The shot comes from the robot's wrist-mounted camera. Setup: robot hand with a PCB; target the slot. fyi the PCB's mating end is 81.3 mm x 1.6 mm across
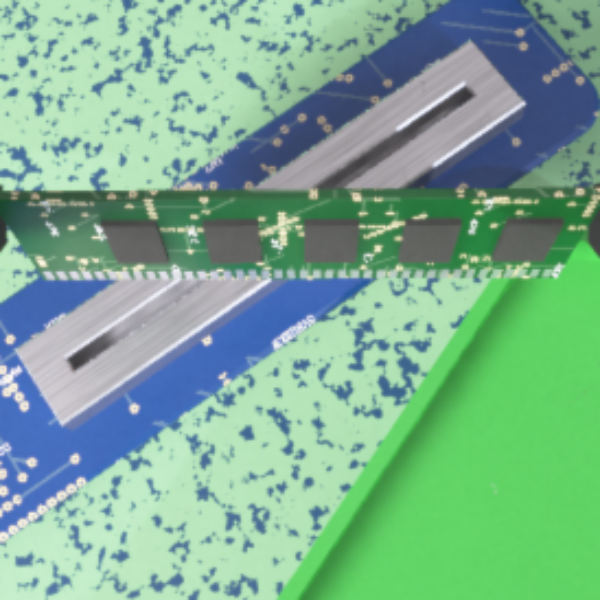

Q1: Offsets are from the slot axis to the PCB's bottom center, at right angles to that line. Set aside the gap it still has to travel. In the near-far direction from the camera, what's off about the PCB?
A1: It's too near the camera.
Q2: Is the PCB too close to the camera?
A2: Yes.
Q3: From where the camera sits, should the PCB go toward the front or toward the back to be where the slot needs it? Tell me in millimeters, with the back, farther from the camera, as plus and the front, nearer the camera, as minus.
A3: +12.0 mm
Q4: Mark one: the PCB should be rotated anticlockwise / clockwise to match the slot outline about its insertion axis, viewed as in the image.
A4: anticlockwise
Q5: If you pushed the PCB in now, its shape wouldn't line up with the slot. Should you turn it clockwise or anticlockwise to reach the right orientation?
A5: Turn it anticlockwise.
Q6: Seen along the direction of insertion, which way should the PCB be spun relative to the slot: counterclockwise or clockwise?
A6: It should be spun counterclockwise.
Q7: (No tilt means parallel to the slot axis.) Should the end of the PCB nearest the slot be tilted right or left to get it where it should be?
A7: right
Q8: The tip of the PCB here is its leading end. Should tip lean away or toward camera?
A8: away
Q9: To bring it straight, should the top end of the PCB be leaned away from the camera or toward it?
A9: Lean it 4 degrees toward the camera.
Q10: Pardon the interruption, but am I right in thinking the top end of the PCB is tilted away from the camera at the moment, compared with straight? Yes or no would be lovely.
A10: Yes
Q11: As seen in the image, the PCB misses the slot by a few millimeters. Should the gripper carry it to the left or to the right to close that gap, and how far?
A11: To the left, 1.6 mm
